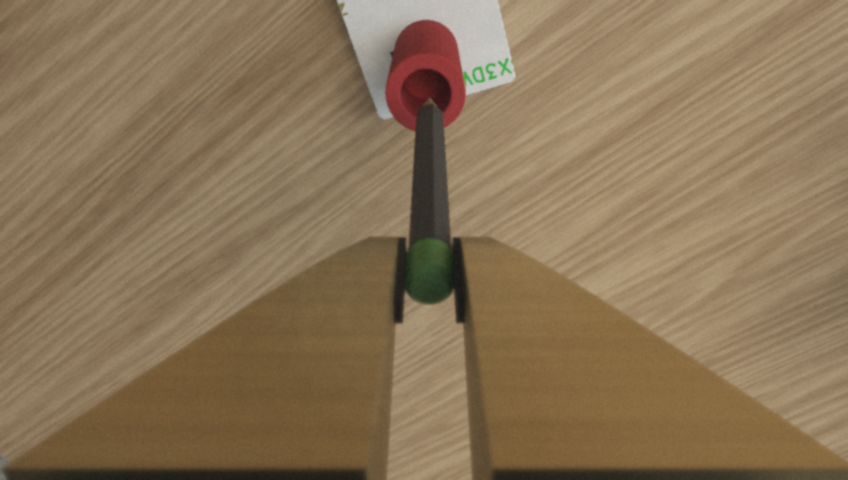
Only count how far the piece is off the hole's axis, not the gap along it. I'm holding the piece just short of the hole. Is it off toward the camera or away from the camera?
It's off away from the camera.

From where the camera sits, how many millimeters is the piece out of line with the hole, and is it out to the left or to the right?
1.2 mm, to the right
